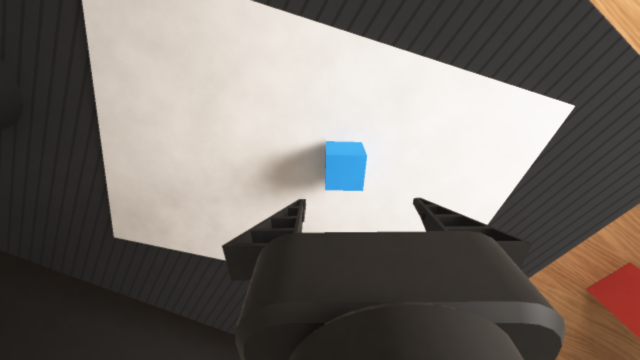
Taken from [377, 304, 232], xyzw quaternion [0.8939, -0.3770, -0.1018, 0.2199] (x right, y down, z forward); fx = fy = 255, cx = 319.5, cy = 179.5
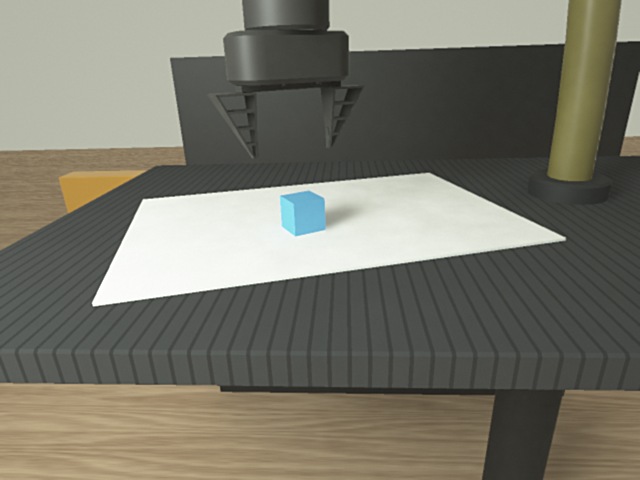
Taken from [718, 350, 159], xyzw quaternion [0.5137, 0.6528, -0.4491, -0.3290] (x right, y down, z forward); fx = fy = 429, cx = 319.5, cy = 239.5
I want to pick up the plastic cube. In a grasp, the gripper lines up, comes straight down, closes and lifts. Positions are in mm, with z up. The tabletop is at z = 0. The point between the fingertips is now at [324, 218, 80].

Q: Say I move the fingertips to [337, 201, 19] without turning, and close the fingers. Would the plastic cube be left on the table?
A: Yes.

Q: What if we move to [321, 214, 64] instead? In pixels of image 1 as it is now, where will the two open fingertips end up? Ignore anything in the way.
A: [308, 195] and [406, 194]

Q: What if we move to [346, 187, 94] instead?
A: [361, 220] and [475, 219]

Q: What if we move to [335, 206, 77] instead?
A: [329, 199] and [434, 198]

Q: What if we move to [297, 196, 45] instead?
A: [306, 212] and [390, 211]
